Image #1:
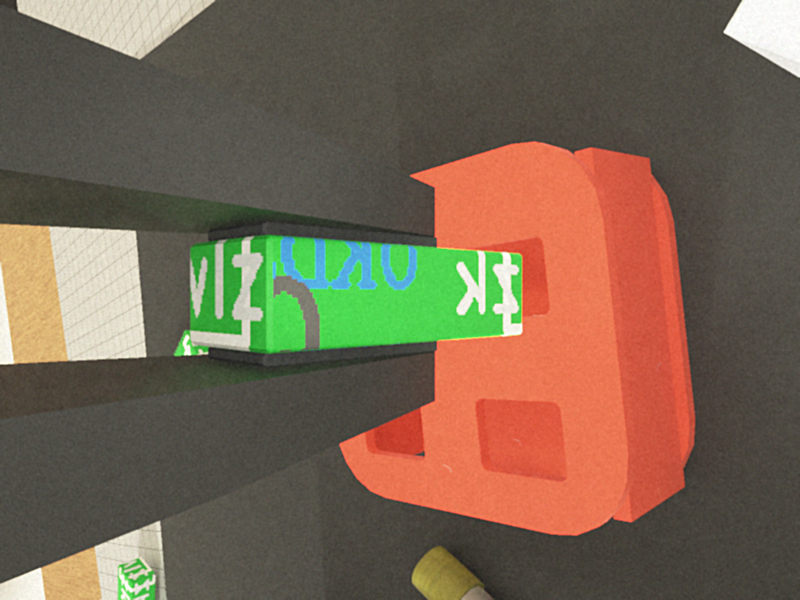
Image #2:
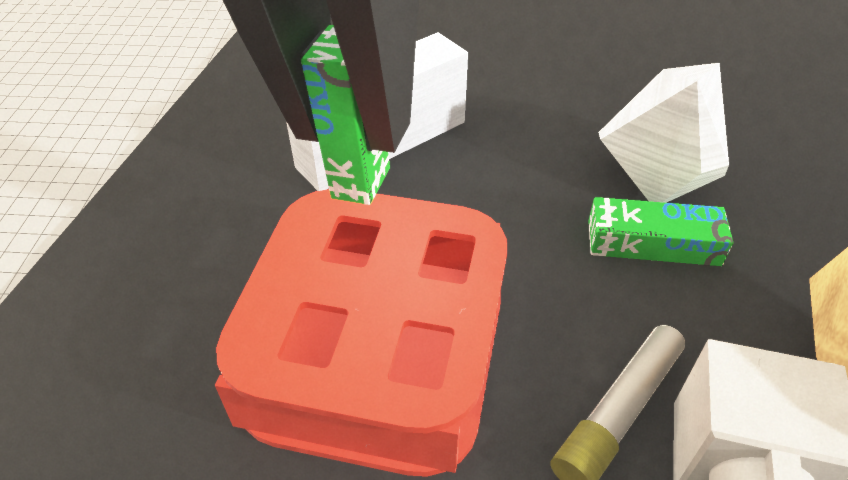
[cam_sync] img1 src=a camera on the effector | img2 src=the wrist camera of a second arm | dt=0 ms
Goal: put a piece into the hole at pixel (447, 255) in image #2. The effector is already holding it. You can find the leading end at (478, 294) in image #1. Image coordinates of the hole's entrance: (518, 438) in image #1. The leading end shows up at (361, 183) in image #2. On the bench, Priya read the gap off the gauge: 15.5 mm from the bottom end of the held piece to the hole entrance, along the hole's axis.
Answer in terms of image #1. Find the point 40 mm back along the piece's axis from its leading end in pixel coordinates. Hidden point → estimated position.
(237, 294)

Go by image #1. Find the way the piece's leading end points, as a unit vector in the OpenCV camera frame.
[0.71, 0.00, 0.70]

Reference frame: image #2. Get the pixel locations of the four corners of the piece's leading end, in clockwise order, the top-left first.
(353, 163), (388, 168), (369, 205), (332, 198)

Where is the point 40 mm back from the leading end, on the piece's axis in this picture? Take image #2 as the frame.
(338, 48)

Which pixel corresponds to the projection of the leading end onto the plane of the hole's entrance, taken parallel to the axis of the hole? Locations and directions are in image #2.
(365, 223)

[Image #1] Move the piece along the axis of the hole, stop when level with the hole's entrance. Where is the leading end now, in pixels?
(537, 288)

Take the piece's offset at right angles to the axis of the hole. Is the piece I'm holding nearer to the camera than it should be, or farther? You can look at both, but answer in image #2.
It's farther than it should be.

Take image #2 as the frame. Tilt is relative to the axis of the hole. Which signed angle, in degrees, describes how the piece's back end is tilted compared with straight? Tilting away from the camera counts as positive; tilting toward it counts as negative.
+2°

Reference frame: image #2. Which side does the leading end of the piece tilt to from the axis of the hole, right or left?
Right

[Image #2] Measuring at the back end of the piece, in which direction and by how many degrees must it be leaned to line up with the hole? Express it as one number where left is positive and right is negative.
-3°

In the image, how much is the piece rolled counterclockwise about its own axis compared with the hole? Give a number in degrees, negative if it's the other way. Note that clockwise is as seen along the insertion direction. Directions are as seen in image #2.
-5

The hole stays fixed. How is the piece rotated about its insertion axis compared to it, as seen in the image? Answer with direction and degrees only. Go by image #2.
clockwise 5 degrees

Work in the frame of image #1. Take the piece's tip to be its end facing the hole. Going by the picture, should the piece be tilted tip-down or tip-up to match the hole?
tip-up
